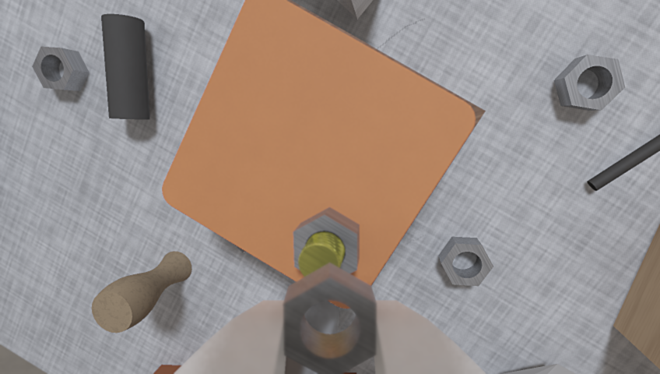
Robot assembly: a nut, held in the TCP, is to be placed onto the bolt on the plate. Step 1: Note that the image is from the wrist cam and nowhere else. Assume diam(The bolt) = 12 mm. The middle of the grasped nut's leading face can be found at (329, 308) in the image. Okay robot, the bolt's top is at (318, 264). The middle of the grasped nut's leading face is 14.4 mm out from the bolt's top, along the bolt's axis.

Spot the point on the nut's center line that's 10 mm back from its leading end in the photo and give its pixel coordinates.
(329, 329)

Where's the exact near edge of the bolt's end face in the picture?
(325, 245)

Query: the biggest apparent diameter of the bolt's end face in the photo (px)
42 px

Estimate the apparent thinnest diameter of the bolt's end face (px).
39 px

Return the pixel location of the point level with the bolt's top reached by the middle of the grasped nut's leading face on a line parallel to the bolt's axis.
(338, 282)

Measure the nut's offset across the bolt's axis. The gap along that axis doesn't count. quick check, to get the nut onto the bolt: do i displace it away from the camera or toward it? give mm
toward the camera, 3 mm

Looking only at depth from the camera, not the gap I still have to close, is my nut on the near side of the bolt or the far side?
It's on the far side.

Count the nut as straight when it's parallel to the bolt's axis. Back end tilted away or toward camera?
toward

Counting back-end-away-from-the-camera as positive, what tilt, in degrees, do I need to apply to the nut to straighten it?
7.7 degrees

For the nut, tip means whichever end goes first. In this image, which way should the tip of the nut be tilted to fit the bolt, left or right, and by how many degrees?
Right, 6.6 degrees

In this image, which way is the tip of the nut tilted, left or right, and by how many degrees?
Left, 6.6 degrees
